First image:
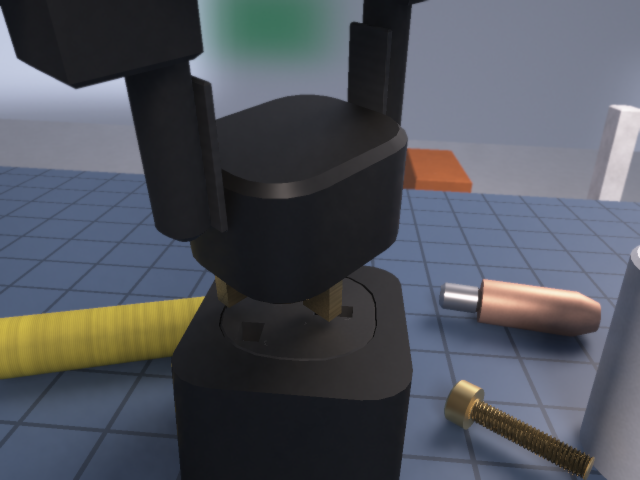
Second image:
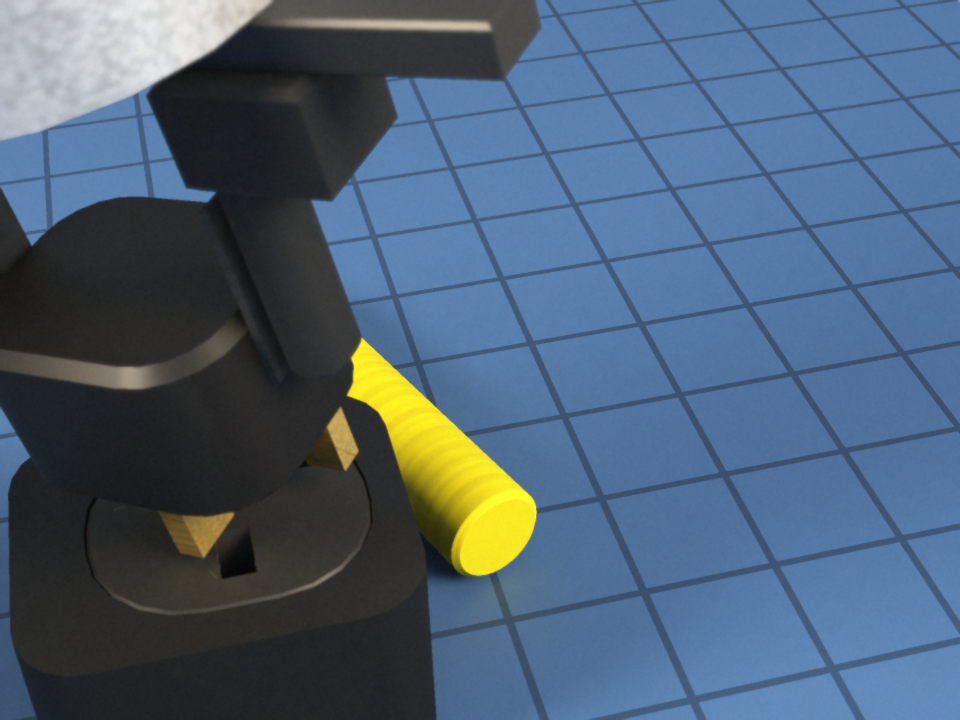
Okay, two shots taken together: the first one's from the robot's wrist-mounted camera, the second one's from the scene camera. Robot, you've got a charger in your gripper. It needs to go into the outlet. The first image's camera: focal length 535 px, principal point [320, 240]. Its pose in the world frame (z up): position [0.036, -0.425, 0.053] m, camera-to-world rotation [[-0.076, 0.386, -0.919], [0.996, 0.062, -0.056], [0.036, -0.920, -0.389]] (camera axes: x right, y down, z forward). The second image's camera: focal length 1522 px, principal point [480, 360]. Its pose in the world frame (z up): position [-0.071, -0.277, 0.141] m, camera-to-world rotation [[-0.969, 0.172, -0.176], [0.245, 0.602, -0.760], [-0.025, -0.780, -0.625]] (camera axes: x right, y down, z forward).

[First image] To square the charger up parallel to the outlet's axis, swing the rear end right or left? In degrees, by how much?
2° right

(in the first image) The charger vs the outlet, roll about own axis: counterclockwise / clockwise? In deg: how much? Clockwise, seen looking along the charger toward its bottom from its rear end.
39° clockwise

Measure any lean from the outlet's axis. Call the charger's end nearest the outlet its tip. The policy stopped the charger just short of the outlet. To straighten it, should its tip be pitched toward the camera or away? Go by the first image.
Its tip should be pitched toward the camera.

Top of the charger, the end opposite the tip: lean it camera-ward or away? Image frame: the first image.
Away

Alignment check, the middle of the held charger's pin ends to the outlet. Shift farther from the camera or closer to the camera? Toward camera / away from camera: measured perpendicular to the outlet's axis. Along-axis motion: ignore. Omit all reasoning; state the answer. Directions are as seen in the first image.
closer
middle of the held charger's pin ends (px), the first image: [298, 295]
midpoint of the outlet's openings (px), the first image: [300, 308]
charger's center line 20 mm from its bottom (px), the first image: [296, 222]
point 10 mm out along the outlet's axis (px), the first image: [301, 269]
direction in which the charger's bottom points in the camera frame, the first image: [0.00, 0.82, 0.57]
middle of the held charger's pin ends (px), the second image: [236, 496]
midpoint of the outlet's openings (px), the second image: [228, 515]
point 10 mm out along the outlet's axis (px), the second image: [219, 463]
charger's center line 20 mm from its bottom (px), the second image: [186, 393]
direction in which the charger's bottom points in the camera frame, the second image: [0.23, 0.74, 0.63]
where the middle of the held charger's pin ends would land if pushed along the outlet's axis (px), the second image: [238, 509]
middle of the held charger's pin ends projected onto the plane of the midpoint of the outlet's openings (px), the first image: [298, 304]
